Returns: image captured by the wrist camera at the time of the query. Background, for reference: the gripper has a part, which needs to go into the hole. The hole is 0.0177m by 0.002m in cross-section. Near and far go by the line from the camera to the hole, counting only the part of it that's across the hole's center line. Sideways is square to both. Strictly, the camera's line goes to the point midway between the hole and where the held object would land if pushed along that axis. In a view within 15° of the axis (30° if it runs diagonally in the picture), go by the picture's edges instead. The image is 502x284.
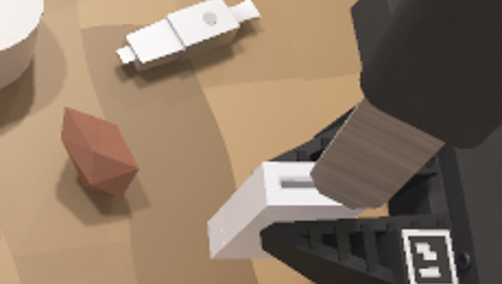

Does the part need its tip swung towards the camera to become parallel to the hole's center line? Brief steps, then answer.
Tip at x=335, y=200
50 mm back along its center line: x=416, y=106
If it were straight, that would be at x=448, y=105
The difference has a component of 23.7 px towards the camera
At about 4.5 px/mm, that's 23.7 / 4.5 = 5.3 mm
Its rear end leans asin(5.3 / 50) = 6° that way, so its tip points away from the camera
So: yes
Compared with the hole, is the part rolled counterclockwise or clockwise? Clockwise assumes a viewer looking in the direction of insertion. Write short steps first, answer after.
Across its tip, its midline runs from x=319, y=192 to x=352, y=208
Matched to the hole, that would run from x=317, y=201 to x=353, y=199
So it's rolled about 29° clockwise
So: clockwise
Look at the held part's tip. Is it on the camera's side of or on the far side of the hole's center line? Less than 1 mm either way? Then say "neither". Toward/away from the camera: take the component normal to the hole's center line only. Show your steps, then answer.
Tip at x=335, y=200, hole at x=318, y=183
Gap along the axis ≈ 8.1 mm
Pushed straight in, it lands at x=321, y=211
Its miss has a component of 15.5 px towards the camera
Scale that way ≈ 3.81 px/mm
Offset = 15.5 / 3.81 = 4.1 mm
So: camera's side
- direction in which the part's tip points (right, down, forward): [-0.01, 0.36, 0.93]
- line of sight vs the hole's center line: 31°
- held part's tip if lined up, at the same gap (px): x=331, y=171
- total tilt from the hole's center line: 7°
